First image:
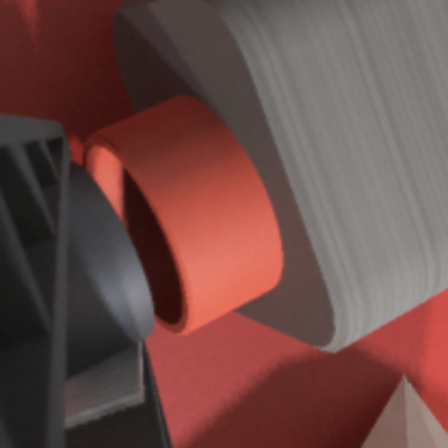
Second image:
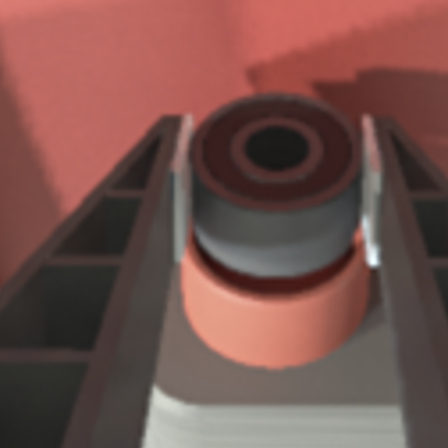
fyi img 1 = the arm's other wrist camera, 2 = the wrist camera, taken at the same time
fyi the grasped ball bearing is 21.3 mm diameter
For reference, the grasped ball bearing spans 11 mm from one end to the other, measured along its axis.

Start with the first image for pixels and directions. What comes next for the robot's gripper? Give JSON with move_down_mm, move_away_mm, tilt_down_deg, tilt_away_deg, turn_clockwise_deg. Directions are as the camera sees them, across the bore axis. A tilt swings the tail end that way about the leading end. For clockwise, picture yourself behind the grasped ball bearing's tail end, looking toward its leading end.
{"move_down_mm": 0.0, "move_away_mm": 0.1, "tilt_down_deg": 0, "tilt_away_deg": 0, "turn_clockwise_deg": 0}
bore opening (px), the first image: (131, 235)
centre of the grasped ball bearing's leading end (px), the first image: (105, 248)
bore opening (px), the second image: (276, 228)
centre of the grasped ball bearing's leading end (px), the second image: (276, 210)
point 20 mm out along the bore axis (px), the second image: (277, 109)
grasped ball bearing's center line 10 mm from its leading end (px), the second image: (277, 151)
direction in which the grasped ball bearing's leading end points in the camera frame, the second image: [-0.01, 0.81, 0.59]
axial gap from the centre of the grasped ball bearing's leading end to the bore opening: 3 mm
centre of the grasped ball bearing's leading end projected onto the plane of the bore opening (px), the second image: (276, 229)
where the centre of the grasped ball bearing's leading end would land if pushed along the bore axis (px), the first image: (132, 235)
